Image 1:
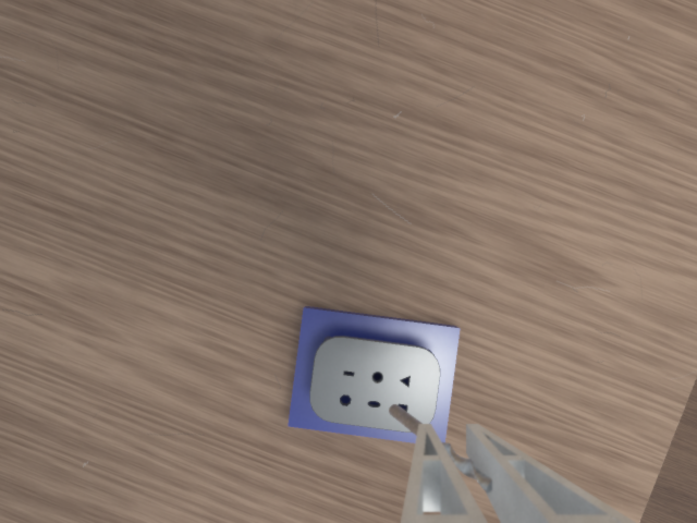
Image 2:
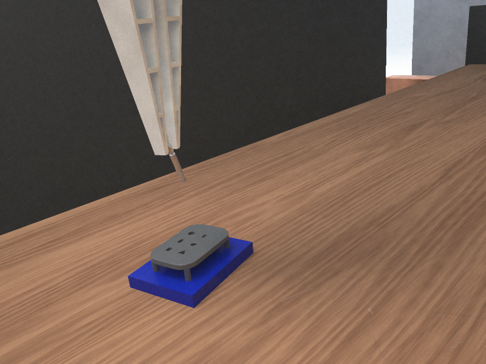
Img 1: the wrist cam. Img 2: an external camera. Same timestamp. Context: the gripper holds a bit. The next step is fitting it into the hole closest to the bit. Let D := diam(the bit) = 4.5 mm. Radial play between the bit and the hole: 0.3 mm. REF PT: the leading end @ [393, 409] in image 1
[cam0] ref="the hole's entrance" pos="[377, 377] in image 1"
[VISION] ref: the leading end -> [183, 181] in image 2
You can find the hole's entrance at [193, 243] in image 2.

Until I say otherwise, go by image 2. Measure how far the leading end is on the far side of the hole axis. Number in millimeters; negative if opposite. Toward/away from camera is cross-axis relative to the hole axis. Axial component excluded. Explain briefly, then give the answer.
Image 2: leading end at [183, 181], hole at [193, 243]
Image 1: leading end at [393, 409], hole at [377, 377]
Let g be the gap along the axis, d the offset away from image 2's camera, and s the offset to the right in image 2
s ≈ -0.2 mm
In image 2 it looks 48.6 mm out along the axis: 0.89 g + 0.46 d = 48.6
In image 1 it looks 4.0 mm across the axis (right is positive): -0.91 d - 0.41 s = 4.0
Solving: g = 56.8 mm, d = -4.3 mm
=> -4.3
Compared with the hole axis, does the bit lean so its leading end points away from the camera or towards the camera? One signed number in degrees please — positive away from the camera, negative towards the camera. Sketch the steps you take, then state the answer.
If it were straight, the bit would be seen about 71° from end-on
It's seen about 55° from end-on
Its rear end leans 71 - 55 = 16° towards the camera, so its leading end points away from the camera
=> +16
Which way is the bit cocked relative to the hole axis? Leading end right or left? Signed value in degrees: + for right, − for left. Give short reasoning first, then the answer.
Leading end at [183, 181]
30 mm back along its center line: [170, 149]
If it were straight, that would be at [178, 143]
The difference has a component of 8.5 px left
At about 1.37 px/mm, that's 8.5 / 1.37 = 6.2 mm
Its rear end leans asin(6.2 / 30) = 12° that way, so its leading end points right
=> +12
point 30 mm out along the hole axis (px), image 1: [380, 394]
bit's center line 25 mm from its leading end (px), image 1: [425, 434]
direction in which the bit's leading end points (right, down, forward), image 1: [-0.34, -0.02, 0.94]
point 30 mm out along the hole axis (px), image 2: [188, 210]
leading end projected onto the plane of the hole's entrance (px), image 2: [193, 246]
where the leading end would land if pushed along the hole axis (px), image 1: [384, 372]
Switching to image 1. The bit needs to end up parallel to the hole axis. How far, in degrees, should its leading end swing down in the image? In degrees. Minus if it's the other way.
+1
